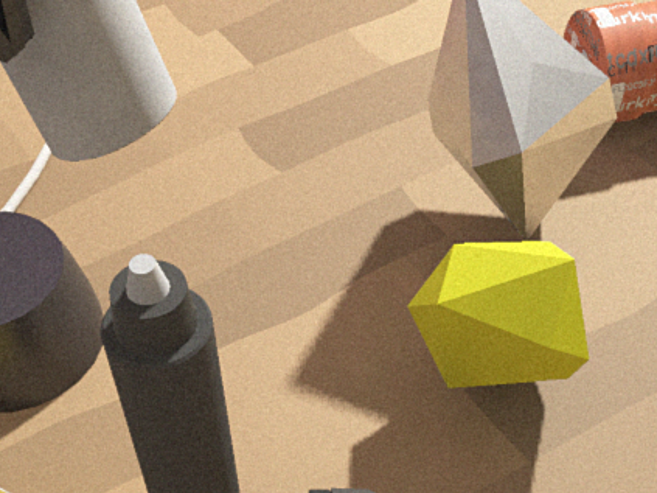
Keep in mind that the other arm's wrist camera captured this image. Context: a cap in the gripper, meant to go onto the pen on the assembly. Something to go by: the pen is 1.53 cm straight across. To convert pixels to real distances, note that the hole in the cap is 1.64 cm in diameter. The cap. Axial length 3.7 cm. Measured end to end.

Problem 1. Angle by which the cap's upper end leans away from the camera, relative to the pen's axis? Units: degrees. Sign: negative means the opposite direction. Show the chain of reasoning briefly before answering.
If it were straight, the cap would be seen about 53° from end-on
It's seen about 68° from end-on
Its upper end leans 68 - 53 = 15° farther from the camera, so its bottom points closer to the camera
So: 15
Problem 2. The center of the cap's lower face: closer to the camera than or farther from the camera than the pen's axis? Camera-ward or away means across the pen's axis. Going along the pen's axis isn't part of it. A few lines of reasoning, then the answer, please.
Bottom at (113, 121), pen at (142, 263)
Gap along the axis ≈ 33.2 mm
Pushed straight on, it lands at (150, 285)
Its miss has a component of 22.5 px closer to the camera
Scale that way ≈ 4.32 px/mm
Offset = 22.5 / 4.32 = 5.2 mm
So: closer
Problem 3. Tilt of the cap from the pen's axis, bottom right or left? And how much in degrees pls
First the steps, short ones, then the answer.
Bottom at (113, 121)
10 mm back along its center line: (80, 55)
If it were straight, that would be at (99, 59)
The difference has a component of 18.3 px left
At about 7.53 px/mm, that's 18.3 / 7.53 = 2.4 mm
Its upper end leans asin(2.4 / 10) = 14° that way, so its bottom points right
So: right, 14°
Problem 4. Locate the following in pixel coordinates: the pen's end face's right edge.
(155, 261)
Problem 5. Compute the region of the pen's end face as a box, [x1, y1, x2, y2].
[129, 254, 155, 273]
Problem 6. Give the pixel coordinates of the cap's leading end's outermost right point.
(176, 91)
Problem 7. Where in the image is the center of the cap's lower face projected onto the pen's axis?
(104, 99)
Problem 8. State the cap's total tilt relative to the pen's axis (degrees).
21°
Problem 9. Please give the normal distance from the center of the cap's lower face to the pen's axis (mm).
5.2 mm
